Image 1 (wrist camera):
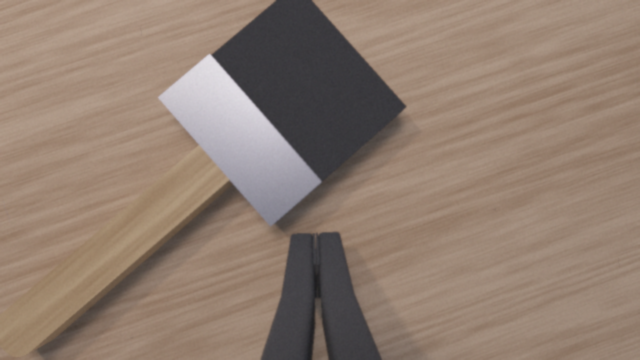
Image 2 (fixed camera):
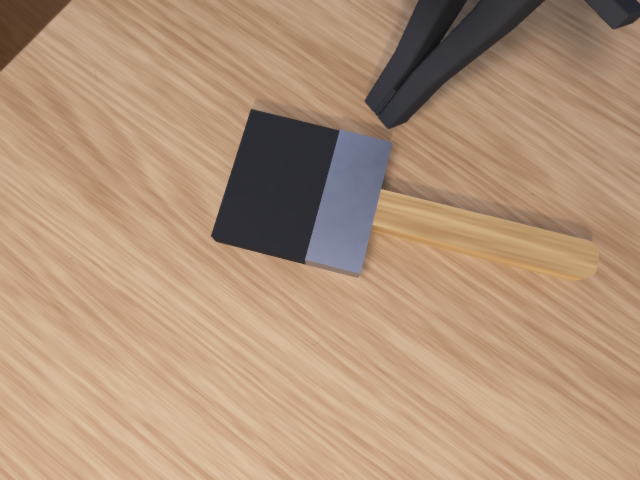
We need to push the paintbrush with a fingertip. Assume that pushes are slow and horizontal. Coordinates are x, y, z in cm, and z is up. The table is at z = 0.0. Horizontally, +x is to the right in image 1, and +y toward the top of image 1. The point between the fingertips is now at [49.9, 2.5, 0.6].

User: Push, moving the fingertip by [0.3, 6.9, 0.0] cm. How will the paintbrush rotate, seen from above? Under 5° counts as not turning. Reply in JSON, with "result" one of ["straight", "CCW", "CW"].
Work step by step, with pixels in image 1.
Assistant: The push goes from [316, 249] to [324, 80].
In image 1, it goes mostly up.
The center of mass is at [230, 153].
The push's line passes right of the center of mass.
Pushing up, right of the center of mass, turns it counterclockwise.
Answer: {"result": "CCW"}
